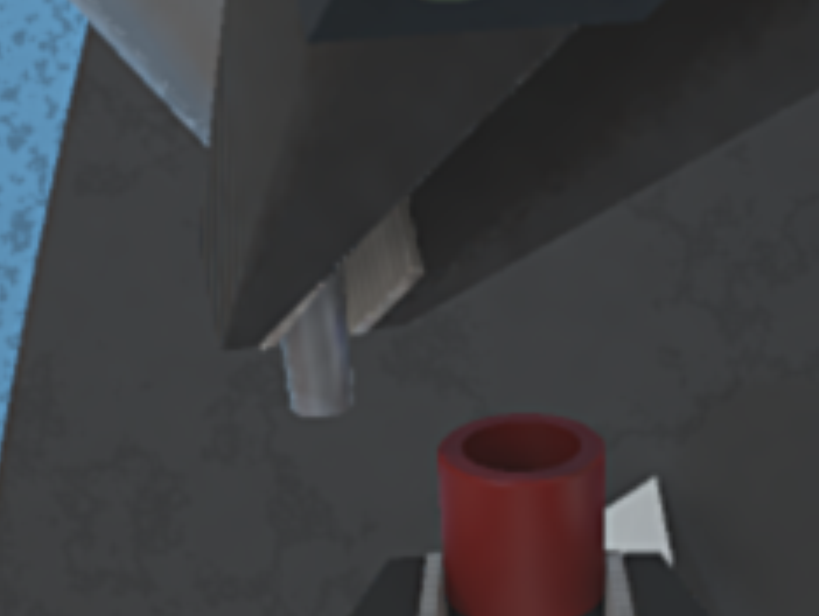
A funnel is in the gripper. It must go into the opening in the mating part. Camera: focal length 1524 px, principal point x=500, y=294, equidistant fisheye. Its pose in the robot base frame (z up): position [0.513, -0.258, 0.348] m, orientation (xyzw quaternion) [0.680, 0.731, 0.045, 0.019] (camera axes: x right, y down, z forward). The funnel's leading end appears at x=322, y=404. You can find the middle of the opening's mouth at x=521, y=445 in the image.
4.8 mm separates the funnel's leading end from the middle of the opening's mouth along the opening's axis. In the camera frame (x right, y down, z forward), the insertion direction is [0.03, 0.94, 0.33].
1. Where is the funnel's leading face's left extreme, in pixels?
x=292, y=406
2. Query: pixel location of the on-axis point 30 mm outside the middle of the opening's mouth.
x=513, y=168
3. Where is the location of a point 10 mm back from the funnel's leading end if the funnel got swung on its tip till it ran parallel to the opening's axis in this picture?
x=315, y=315
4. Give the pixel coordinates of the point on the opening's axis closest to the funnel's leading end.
x=520, y=403
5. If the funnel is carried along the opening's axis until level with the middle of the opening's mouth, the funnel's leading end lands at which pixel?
x=326, y=445
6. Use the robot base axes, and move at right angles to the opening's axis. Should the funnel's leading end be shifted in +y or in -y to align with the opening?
+y
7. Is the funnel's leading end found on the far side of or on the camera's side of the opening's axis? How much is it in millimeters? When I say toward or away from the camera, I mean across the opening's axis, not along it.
3 mm to the far side
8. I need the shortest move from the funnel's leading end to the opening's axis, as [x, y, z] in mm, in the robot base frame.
[-1.8, 20.6, 1.9]
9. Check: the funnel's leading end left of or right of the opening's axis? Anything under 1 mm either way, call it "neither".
left
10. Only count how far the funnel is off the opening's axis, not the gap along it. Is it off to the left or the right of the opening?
left
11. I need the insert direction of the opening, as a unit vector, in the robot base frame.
[0.96, 0.11, -0.24]
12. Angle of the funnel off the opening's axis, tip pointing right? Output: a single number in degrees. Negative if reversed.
+2
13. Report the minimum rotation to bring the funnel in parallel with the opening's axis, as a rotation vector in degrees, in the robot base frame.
[0, -1, -2]
